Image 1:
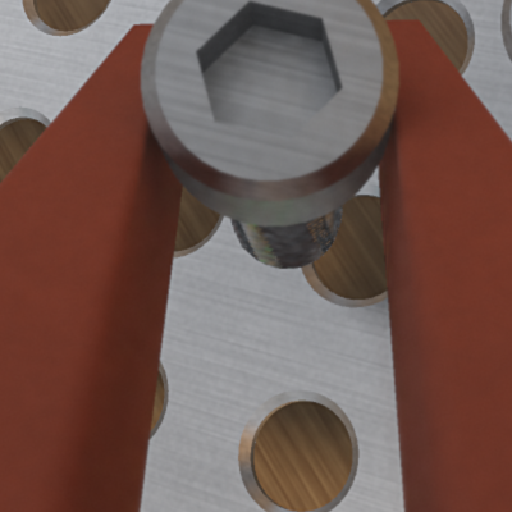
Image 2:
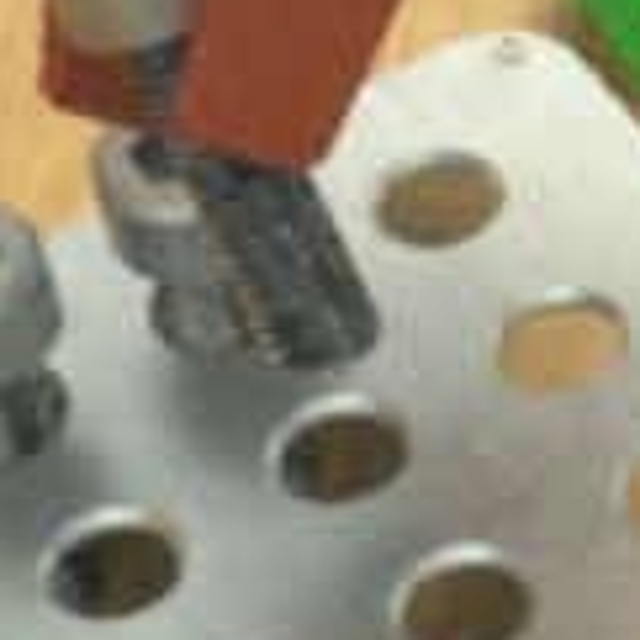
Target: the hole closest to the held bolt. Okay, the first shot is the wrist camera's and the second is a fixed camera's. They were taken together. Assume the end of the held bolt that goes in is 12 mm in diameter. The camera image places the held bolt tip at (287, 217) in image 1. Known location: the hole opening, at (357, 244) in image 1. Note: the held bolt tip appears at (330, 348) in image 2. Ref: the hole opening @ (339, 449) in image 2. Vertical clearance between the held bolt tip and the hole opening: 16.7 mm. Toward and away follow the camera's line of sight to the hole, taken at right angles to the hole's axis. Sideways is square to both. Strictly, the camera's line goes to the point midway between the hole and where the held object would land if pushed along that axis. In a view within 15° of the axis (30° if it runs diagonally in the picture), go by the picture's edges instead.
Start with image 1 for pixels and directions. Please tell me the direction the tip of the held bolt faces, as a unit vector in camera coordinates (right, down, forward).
[0.03, 0.23, 0.97]
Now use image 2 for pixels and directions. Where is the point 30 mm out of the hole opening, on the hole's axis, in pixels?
(289, 246)
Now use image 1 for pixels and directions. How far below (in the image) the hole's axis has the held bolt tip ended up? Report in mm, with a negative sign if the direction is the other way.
+1.4
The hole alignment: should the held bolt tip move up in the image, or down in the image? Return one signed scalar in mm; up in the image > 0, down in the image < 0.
+1.4
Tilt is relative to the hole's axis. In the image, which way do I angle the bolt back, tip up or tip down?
Tip up
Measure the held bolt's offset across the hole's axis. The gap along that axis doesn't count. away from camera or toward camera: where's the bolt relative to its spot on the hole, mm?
away from camera, 2.1 mm
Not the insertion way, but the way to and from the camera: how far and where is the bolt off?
2.1 mm too far from the camera
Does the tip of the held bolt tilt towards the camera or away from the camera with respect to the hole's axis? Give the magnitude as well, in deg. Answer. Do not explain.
18° away
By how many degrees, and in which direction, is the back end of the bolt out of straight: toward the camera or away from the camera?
18°, toward the camera
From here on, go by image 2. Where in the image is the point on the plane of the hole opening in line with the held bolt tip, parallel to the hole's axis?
(357, 459)
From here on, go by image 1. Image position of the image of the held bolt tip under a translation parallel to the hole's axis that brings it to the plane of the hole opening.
(337, 246)
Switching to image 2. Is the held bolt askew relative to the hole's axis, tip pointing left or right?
right
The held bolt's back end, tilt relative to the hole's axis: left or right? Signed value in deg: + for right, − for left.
-10
